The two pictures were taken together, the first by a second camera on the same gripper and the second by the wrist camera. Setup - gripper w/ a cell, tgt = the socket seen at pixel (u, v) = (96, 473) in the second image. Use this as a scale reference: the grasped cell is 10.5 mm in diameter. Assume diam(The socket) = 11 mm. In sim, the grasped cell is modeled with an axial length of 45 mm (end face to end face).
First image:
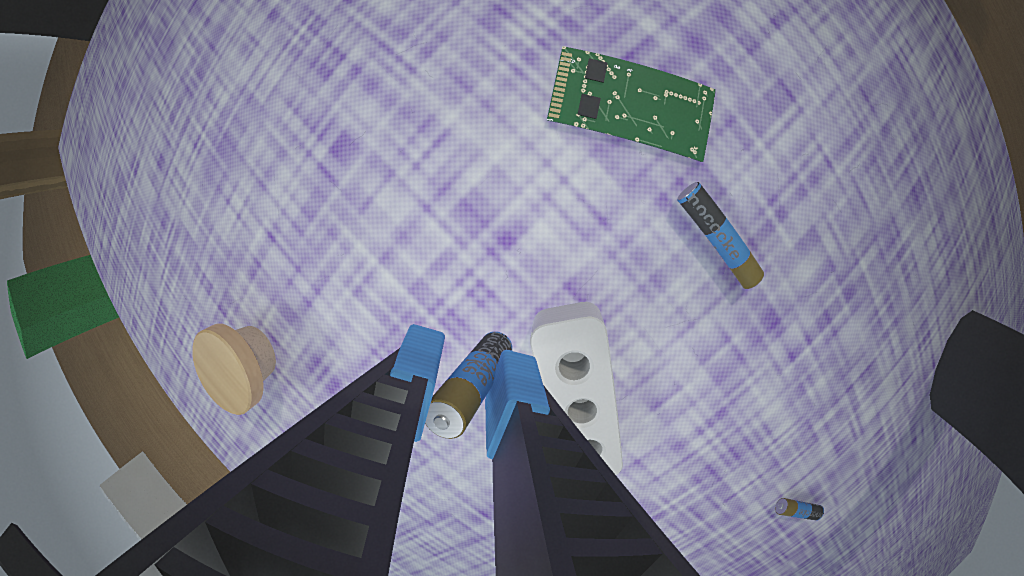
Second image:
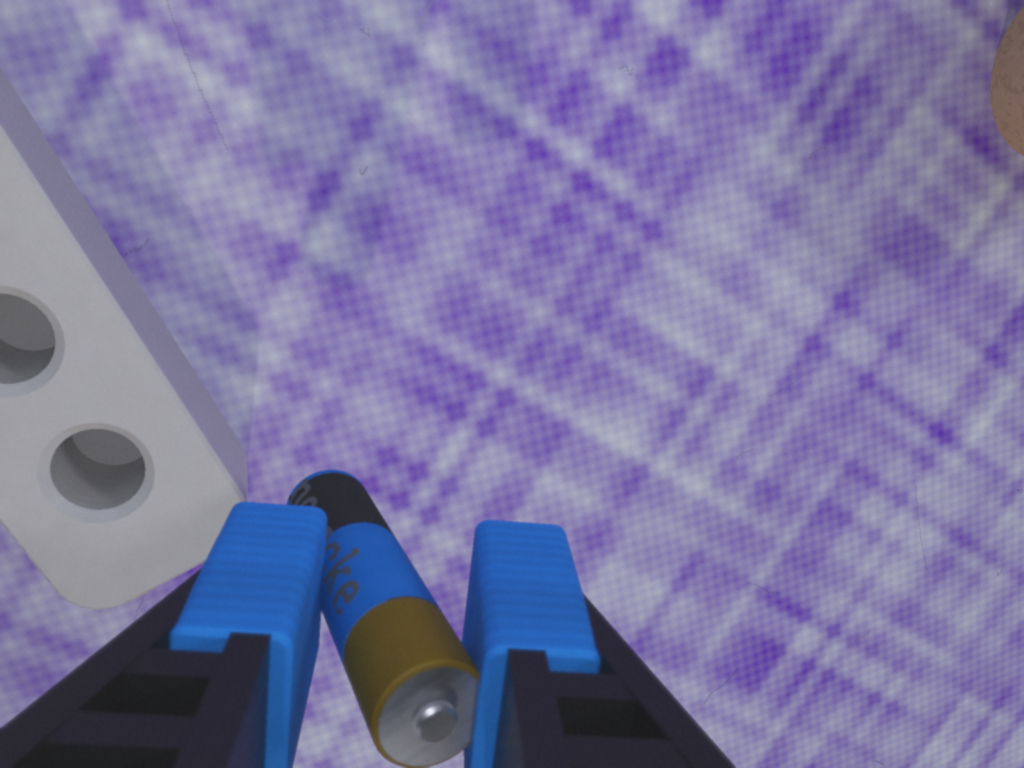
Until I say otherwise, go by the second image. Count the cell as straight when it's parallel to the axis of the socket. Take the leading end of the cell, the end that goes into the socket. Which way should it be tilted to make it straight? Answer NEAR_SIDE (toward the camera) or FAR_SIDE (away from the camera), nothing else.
NEAR_SIDE
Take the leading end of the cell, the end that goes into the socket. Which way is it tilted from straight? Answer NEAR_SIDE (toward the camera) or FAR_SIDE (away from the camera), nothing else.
FAR_SIDE
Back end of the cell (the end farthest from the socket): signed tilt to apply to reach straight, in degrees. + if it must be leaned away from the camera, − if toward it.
2°
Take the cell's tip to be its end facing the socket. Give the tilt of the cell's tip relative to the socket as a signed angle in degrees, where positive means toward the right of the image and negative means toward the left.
-7°
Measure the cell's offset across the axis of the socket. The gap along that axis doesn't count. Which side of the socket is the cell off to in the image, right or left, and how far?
Right, 27.7 mm
